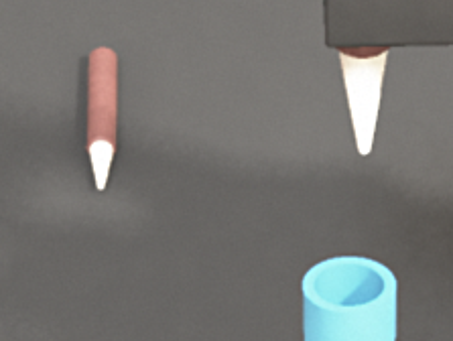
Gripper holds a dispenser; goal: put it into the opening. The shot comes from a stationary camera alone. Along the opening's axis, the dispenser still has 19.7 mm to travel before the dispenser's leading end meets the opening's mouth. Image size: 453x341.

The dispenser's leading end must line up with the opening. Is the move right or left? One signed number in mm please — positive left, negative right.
1.9
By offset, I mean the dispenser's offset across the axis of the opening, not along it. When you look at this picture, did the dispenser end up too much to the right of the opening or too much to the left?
right
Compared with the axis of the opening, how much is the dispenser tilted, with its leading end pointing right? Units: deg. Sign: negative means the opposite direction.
0.7
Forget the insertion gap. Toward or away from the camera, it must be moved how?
Toward the camera
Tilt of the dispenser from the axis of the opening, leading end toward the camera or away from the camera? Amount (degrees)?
Toward, 0.4°
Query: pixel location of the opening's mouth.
[349, 284]
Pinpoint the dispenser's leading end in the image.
[364, 150]
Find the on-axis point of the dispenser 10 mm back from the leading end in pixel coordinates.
[363, 82]
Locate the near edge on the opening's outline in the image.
[349, 306]
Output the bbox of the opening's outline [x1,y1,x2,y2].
[313, 263, 384, 306]
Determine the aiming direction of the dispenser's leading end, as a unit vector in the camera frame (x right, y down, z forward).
[0.02, 0.79, 0.62]
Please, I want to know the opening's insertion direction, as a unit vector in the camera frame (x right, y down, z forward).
[0.01, 0.78, 0.62]
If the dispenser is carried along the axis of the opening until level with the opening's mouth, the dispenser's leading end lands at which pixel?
[363, 274]
